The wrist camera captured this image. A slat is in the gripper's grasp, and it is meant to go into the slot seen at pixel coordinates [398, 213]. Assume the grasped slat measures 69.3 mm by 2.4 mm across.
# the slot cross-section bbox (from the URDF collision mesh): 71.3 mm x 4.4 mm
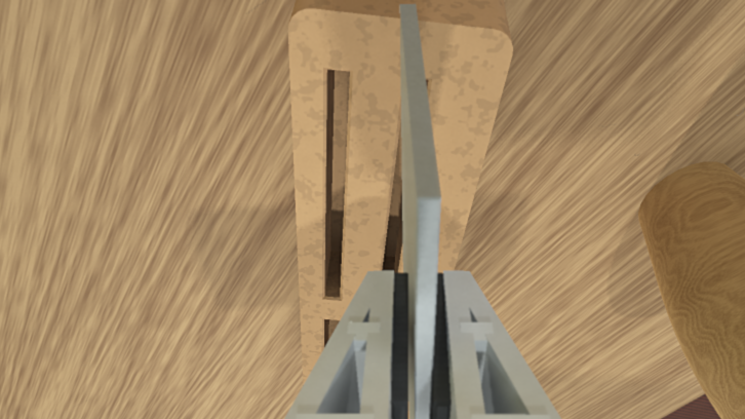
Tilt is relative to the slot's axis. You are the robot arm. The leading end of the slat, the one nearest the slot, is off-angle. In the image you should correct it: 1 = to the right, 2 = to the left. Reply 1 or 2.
1

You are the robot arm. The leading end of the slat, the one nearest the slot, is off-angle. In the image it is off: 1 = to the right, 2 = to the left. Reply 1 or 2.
2

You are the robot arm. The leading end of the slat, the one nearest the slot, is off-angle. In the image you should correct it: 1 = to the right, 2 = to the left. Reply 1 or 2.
1

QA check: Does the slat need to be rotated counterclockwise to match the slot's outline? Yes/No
No

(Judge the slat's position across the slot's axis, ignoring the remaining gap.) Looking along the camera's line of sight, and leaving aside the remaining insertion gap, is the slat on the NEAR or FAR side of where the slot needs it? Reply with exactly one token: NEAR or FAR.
NEAR

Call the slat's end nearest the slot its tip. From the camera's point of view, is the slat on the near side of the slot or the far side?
The near side.

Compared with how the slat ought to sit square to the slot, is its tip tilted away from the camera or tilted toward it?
Away from the camera

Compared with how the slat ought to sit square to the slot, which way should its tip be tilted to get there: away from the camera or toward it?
Toward it

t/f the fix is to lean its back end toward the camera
false

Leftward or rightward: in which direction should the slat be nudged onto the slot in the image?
Leftward

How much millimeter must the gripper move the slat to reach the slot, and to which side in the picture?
2 mm to the left
